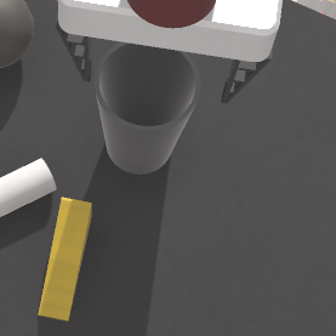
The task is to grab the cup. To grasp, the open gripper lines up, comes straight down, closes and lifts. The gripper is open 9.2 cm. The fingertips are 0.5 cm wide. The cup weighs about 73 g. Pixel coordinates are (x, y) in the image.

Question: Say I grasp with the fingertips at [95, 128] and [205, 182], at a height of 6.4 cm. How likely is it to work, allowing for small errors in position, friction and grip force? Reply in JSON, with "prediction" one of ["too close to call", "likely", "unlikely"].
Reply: {"prediction": "unlikely"}
